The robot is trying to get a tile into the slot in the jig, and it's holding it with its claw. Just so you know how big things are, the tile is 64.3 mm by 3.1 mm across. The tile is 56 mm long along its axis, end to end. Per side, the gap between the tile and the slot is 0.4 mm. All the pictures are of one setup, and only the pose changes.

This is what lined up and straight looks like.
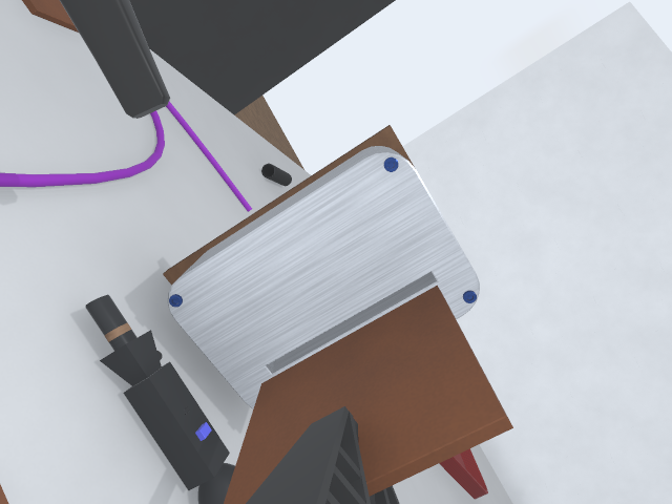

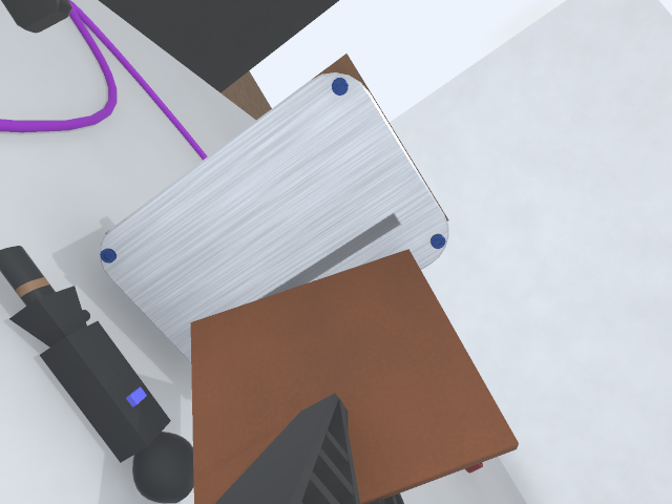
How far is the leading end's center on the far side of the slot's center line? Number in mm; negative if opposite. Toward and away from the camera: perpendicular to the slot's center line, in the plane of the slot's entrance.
0.1
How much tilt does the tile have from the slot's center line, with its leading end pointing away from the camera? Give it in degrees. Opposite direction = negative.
-20
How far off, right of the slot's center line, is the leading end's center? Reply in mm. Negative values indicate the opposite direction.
0.3
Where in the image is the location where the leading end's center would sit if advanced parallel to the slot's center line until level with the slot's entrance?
(304, 279)

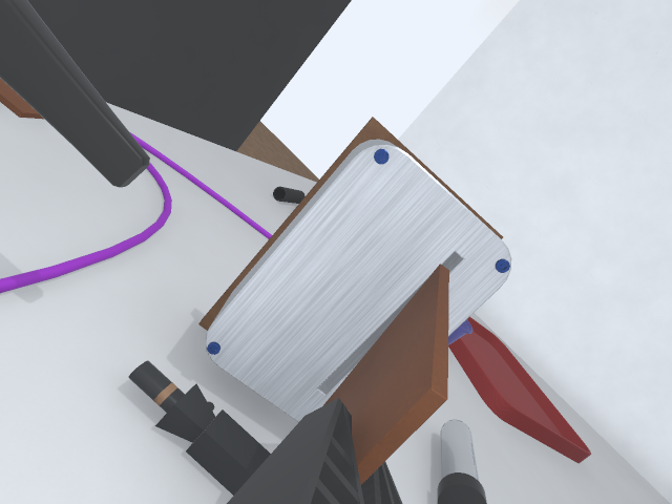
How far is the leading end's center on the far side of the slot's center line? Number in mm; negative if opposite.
1.5
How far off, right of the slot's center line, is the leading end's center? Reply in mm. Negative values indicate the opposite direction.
-2.8
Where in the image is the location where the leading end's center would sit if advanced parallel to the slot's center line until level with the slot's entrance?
(378, 333)

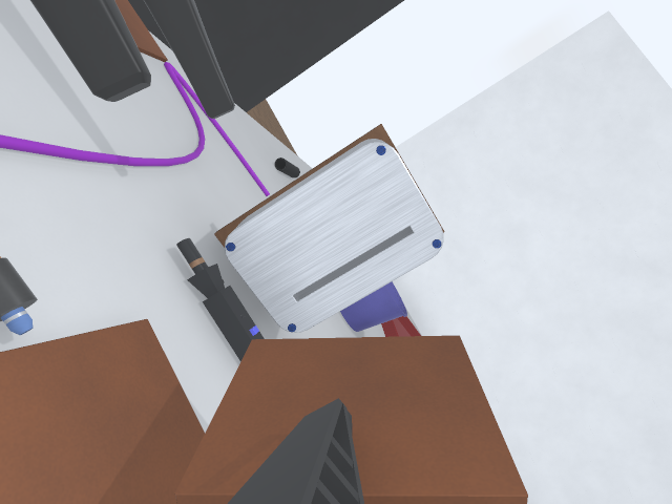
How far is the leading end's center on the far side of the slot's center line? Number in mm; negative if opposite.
-0.2
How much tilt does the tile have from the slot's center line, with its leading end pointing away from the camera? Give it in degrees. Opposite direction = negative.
0
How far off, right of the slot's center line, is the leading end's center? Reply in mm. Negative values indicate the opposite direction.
0.2
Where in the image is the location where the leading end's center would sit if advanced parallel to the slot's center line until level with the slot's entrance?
(351, 264)

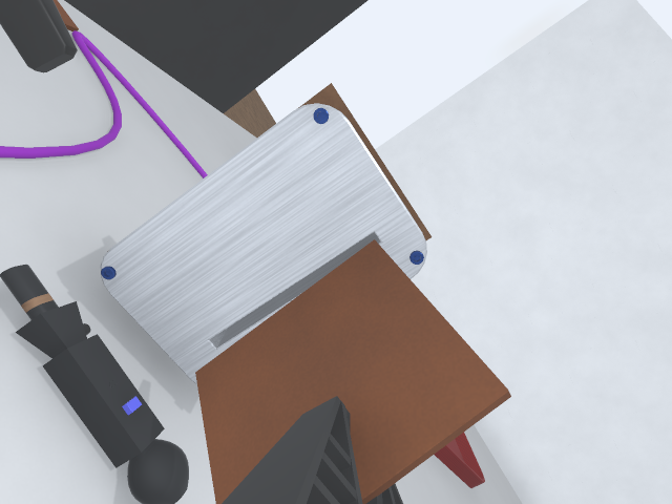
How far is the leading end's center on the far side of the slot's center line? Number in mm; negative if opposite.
-0.1
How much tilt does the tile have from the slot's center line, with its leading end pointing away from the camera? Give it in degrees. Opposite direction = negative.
-8
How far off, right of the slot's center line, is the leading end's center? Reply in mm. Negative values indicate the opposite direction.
0.2
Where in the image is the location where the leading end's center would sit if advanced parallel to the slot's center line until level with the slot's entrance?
(292, 293)

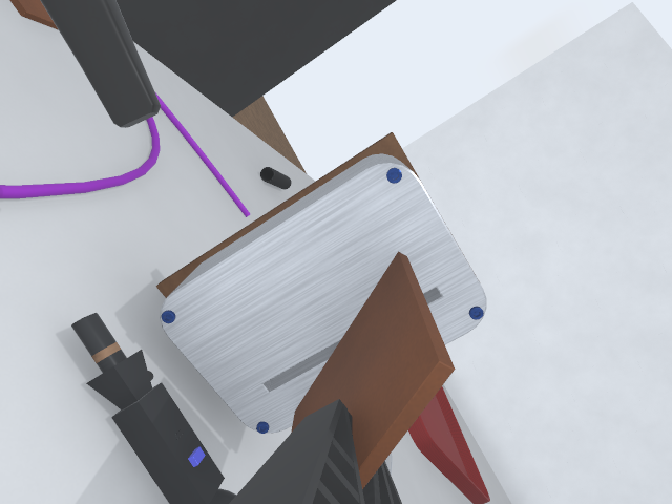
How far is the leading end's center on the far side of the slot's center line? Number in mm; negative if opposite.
-2.6
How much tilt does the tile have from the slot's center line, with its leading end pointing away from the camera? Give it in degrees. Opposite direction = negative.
0
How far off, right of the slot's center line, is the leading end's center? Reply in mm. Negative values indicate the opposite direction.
-0.5
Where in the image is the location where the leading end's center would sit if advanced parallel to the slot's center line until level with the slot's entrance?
(347, 335)

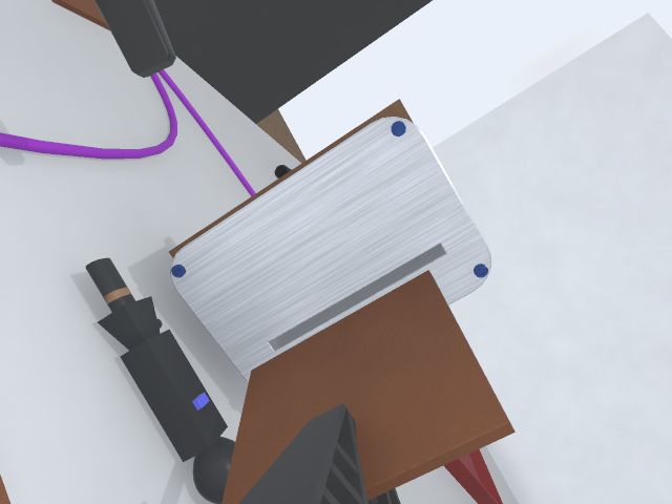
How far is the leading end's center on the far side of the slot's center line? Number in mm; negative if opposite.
5.6
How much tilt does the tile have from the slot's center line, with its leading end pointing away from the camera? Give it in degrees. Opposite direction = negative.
-8
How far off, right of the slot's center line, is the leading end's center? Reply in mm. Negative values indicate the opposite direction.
-3.9
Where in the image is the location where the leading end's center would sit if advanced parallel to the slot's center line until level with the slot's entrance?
(339, 314)

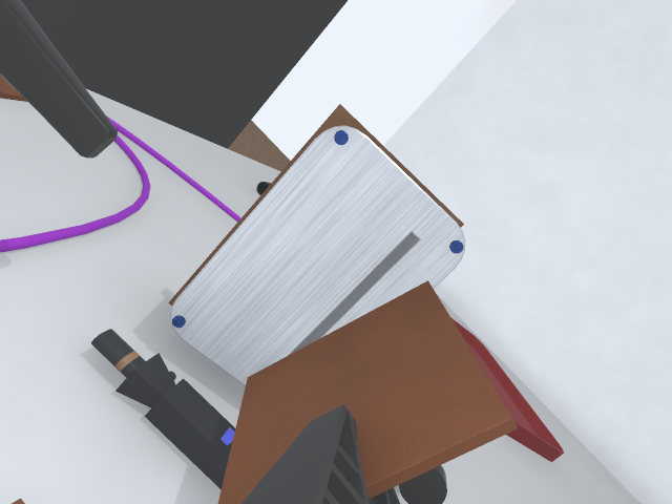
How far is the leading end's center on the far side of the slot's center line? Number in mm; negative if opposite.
4.0
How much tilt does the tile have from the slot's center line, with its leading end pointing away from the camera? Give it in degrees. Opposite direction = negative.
-3
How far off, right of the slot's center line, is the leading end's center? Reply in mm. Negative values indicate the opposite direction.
-2.9
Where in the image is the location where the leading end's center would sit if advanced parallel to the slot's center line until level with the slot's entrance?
(337, 316)
